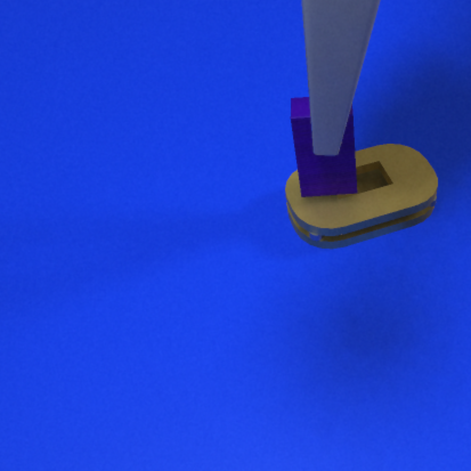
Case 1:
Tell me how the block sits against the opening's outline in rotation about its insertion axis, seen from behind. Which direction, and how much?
Clockwise, 19.2 degrees
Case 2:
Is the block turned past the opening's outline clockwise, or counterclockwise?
clockwise
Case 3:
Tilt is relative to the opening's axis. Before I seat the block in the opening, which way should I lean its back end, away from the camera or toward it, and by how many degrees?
Toward the camera, by 4.2 degrees.
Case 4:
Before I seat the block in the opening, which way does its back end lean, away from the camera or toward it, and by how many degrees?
Away from the camera, by 4.2 degrees.
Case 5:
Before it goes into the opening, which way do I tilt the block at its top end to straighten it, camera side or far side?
Camera side
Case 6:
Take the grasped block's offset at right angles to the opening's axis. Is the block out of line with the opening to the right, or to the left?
left
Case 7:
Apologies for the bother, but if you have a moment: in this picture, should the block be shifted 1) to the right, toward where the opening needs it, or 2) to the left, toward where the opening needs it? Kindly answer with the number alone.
1
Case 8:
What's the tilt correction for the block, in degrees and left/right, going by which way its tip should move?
3.1° left
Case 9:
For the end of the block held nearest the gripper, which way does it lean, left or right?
left
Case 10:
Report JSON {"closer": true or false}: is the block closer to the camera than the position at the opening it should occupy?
{"closer": true}
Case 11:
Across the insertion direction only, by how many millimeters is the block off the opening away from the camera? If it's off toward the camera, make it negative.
-4.2 mm
